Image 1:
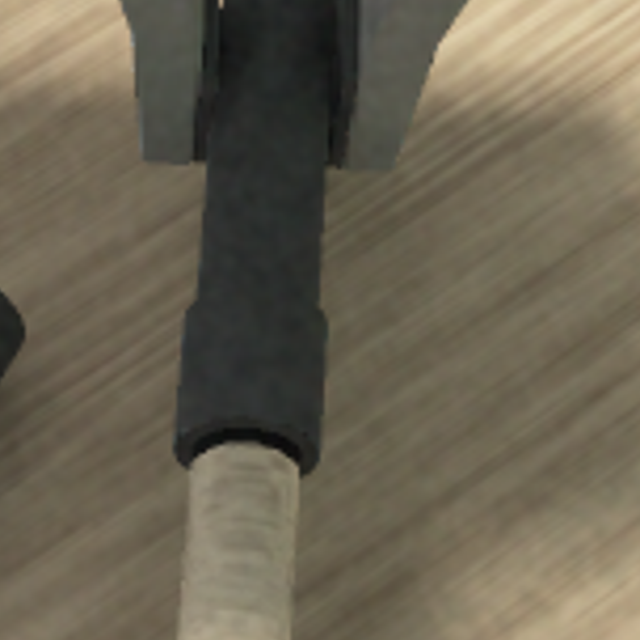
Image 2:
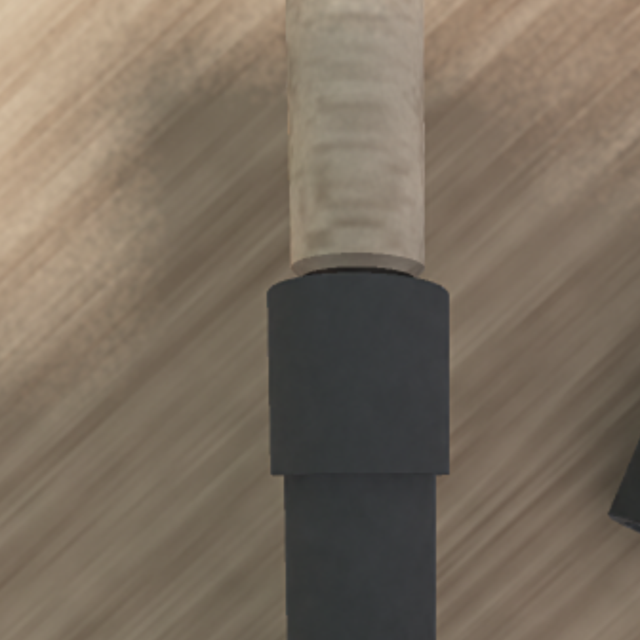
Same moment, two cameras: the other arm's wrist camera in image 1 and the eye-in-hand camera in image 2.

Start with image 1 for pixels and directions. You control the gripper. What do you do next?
It's lined up and straight, so push it straight on.
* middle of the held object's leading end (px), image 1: (246, 454)
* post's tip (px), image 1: (245, 464)
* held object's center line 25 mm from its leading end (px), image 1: (258, 290)
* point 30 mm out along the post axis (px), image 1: (258, 268)
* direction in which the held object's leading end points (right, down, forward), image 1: [-0.09, 0.95, -0.31]
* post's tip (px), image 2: (358, 279)
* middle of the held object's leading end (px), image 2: (358, 292)
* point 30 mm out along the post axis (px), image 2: (361, 554)
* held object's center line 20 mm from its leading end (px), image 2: (360, 478)
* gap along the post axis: 1.4 mm
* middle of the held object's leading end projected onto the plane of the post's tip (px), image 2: (358, 279)
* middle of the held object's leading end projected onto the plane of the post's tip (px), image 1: (245, 464)
